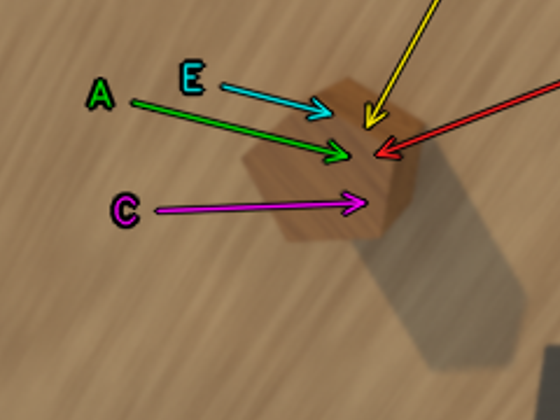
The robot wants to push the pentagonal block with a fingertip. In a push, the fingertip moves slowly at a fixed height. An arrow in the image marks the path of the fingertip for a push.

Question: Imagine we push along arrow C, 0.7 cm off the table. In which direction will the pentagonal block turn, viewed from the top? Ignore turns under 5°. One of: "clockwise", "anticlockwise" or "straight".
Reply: anticlockwise
